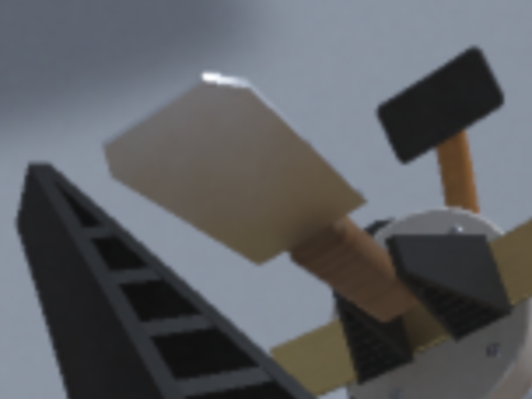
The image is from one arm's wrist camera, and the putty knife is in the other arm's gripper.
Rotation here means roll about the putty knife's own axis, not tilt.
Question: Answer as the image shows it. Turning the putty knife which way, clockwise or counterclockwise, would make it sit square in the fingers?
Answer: clockwise
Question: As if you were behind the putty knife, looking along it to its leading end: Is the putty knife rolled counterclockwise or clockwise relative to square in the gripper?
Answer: clockwise
